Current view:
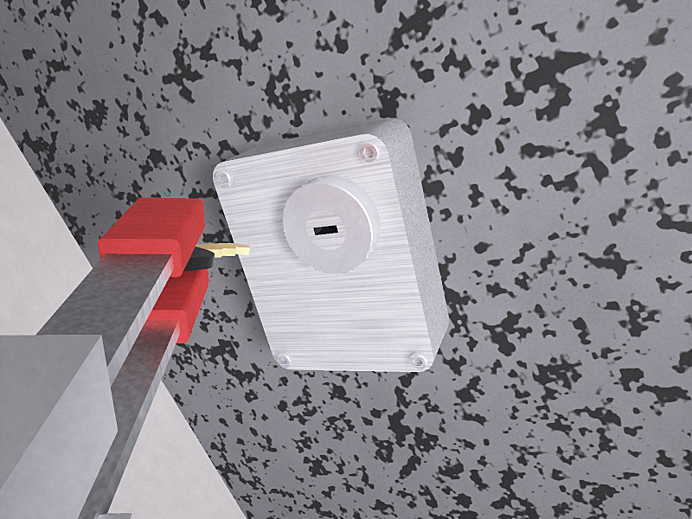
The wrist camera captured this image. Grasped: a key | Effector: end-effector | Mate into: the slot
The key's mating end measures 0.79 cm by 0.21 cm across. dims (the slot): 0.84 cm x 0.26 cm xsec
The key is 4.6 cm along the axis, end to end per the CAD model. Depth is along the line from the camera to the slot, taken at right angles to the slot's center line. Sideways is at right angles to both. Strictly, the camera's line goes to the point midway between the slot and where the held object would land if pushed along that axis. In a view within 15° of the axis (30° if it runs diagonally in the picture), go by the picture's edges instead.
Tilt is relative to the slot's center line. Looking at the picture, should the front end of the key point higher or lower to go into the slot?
higher
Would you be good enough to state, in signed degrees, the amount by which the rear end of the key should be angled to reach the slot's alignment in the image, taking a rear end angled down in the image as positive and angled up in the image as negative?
+19°
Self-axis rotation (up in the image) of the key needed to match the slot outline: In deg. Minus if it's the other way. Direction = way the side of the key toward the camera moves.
17
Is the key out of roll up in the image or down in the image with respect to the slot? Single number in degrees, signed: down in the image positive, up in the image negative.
17
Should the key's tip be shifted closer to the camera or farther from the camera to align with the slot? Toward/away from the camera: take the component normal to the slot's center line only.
Closer
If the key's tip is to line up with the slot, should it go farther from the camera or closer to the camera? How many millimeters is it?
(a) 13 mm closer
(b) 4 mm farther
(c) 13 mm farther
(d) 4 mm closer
a
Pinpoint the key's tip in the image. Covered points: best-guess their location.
[246, 248]
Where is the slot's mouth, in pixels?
[325, 230]
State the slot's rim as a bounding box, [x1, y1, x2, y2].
[313, 225, 338, 235]
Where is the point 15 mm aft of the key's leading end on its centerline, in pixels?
[212, 250]
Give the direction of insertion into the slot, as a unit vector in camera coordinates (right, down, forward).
[0.37, -0.41, 0.83]
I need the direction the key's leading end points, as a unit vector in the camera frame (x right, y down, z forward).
[0.44, -0.05, 0.90]
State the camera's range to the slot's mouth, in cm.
16.9 cm
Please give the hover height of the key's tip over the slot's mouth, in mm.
20
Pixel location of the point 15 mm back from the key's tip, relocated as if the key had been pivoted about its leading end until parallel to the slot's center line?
[217, 270]
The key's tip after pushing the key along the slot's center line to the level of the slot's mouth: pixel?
[279, 224]
